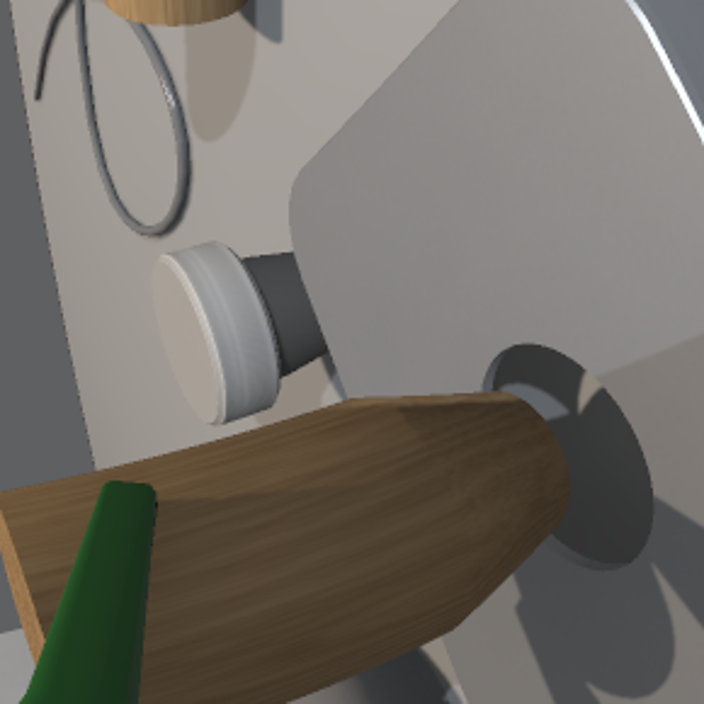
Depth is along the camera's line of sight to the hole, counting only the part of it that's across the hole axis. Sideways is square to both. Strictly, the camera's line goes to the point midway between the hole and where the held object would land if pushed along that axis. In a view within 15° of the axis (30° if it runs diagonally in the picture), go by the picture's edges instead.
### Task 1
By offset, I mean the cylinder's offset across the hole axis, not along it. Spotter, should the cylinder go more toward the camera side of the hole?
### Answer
Yes

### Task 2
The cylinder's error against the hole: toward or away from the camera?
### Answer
Away

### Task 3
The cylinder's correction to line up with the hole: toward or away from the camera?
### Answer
Toward

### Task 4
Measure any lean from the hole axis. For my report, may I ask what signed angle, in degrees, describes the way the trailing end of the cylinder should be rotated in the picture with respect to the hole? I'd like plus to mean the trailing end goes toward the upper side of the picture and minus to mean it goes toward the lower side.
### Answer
-2°

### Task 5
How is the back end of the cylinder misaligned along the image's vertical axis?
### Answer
Tilted up

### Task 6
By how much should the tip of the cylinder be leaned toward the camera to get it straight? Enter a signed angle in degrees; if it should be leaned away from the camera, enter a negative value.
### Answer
4°

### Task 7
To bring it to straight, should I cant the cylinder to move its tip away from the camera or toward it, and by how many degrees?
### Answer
Tip toward the camera, 4°

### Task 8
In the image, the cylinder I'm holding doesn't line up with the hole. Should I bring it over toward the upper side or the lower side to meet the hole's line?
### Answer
lower

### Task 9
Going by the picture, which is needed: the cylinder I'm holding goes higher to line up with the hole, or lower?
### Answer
lower

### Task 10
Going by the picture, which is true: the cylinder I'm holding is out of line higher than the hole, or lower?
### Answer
higher
